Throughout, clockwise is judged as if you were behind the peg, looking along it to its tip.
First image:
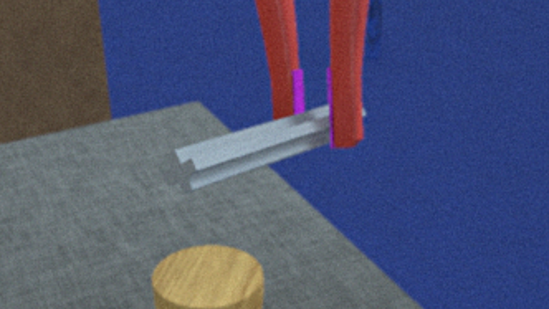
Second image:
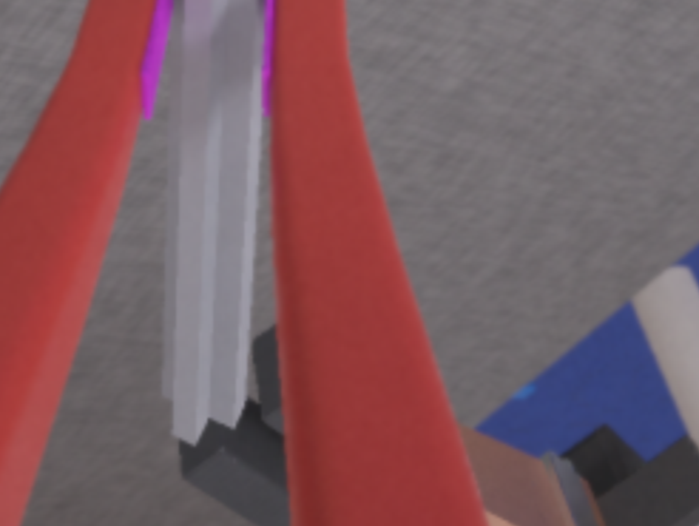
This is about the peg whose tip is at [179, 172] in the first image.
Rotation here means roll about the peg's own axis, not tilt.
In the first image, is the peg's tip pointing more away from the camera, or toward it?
toward
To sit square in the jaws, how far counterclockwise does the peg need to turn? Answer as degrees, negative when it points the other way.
23
